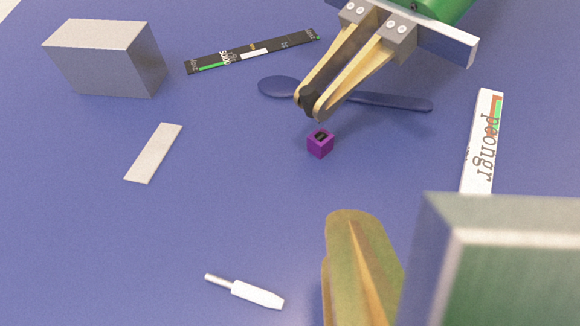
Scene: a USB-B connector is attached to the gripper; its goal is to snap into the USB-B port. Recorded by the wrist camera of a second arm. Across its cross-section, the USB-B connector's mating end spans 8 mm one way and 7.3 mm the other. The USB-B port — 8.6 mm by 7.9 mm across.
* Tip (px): (319, 124)
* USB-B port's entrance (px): (320, 136)
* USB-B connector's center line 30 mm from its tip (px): (307, 91)
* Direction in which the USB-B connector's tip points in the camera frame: [0.32, 0.61, 0.73]
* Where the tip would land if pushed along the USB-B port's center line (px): (319, 132)
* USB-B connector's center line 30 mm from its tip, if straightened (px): (320, 90)
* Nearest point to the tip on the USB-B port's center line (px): (321, 128)
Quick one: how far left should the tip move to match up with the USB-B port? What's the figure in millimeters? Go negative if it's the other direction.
-1
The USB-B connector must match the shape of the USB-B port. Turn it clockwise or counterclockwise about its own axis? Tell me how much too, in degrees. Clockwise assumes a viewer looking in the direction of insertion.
Hard to tell from this view: probably between 17 deg clockwise and 11 deg counterclockwise. I'd look again from closer, or from another side.
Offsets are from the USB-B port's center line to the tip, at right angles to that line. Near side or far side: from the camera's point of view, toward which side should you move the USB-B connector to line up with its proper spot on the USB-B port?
Near side
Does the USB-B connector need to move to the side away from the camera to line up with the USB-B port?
No
